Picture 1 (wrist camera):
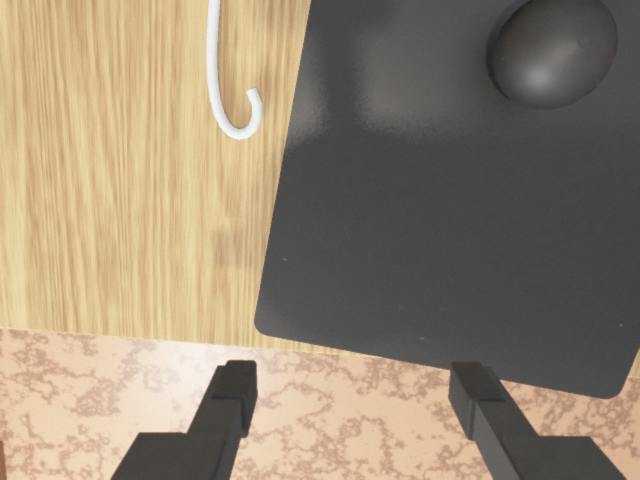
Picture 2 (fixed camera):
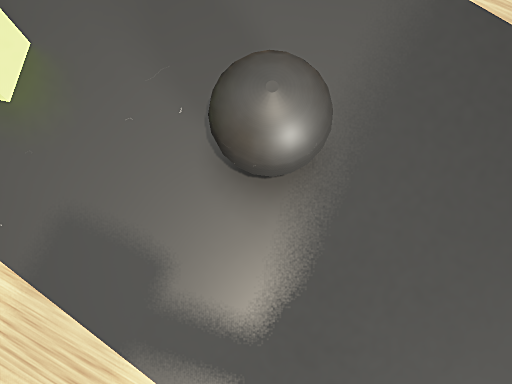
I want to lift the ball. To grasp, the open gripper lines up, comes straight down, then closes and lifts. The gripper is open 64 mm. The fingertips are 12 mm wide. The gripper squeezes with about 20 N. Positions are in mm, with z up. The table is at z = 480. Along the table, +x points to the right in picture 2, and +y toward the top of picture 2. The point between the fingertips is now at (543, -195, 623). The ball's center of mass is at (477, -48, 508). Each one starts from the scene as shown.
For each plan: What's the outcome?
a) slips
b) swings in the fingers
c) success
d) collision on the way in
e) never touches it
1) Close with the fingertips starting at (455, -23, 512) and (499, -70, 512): c
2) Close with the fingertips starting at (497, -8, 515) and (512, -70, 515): a
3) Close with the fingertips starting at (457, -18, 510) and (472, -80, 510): c
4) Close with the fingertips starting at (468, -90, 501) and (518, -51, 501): a
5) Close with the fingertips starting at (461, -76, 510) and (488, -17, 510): c
